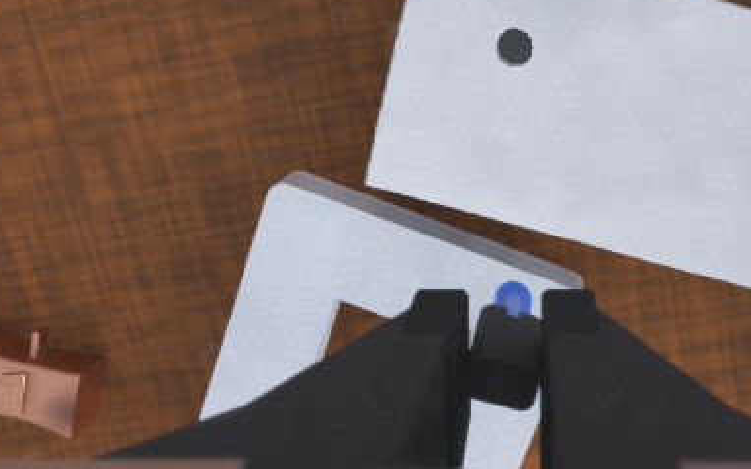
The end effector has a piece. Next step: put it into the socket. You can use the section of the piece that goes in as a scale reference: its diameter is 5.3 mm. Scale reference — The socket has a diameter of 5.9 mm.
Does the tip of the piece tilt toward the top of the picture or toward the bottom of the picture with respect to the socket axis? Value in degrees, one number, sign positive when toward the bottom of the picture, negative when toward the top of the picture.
0
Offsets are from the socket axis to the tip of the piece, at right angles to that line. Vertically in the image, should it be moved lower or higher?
Higher
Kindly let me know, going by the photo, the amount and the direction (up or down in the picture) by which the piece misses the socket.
Down, 32.2 mm
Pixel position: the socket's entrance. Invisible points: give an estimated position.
(514, 47)
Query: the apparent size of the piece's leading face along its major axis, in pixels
38
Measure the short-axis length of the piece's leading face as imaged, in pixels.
36
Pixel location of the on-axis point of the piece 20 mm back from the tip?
(507, 342)
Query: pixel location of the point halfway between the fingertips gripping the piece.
(505, 355)
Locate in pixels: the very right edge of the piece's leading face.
(531, 299)
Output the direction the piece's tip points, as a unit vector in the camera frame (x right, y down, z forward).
[0.02, -0.32, 0.95]
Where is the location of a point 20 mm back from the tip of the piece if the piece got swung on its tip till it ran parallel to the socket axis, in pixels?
(507, 342)
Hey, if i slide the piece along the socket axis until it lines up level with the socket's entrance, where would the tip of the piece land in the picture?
(520, 247)
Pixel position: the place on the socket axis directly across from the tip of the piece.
(505, 62)
